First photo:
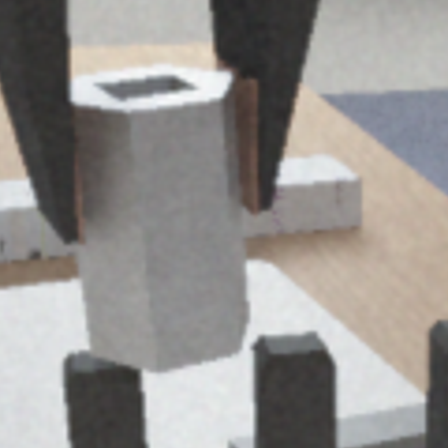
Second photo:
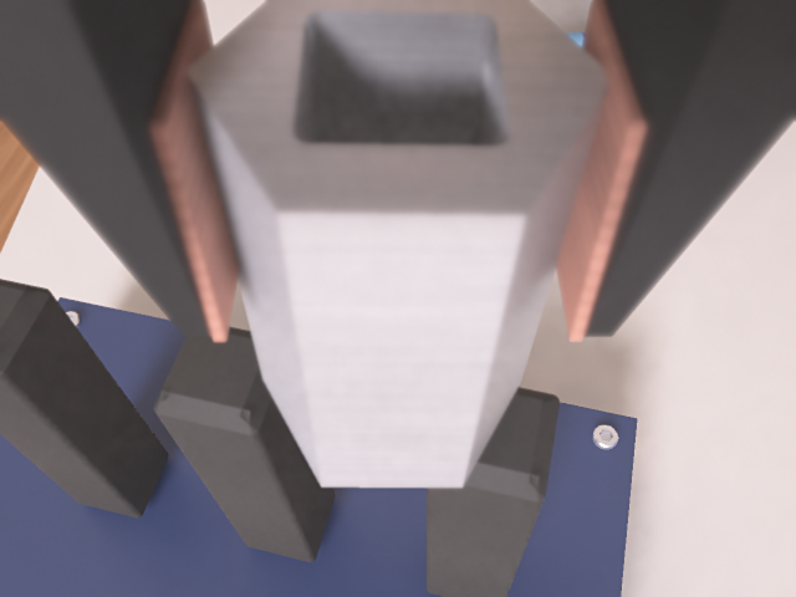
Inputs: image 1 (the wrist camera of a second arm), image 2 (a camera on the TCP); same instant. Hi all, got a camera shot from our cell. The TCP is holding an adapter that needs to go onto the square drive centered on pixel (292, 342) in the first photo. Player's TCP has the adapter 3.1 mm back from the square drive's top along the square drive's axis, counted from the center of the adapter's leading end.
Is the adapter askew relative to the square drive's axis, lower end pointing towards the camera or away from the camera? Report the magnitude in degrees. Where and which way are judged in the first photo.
away, 3 degrees
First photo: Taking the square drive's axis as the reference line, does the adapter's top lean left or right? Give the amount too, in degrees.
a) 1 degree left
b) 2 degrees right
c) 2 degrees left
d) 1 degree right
c
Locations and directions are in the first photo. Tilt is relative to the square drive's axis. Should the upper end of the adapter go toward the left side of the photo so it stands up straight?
No
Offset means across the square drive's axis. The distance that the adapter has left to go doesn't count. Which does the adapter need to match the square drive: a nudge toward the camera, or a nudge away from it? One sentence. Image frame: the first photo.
It needs a nudge away from the camera.
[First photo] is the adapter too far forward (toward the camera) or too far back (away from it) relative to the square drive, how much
too far forward, 4 mm
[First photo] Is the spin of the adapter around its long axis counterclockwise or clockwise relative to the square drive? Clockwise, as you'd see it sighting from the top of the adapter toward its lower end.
counterclockwise
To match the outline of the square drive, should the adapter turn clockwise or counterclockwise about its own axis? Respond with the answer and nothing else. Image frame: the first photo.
clockwise
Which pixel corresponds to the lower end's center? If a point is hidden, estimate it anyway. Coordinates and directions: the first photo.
(172, 338)
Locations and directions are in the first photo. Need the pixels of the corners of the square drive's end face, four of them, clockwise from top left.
(257, 334), (317, 329), (329, 351), (267, 356)
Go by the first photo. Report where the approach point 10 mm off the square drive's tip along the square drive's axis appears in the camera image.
(291, 285)
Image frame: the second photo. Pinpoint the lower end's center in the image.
(392, 381)
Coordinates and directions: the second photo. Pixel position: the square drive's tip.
(219, 367)
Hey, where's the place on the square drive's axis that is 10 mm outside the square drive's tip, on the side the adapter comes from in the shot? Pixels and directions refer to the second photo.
(198, 320)
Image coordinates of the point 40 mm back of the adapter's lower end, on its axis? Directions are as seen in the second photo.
(400, 80)
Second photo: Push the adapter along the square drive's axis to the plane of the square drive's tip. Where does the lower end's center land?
(393, 394)
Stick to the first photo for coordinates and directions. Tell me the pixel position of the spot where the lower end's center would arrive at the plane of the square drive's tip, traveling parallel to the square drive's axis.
(173, 355)
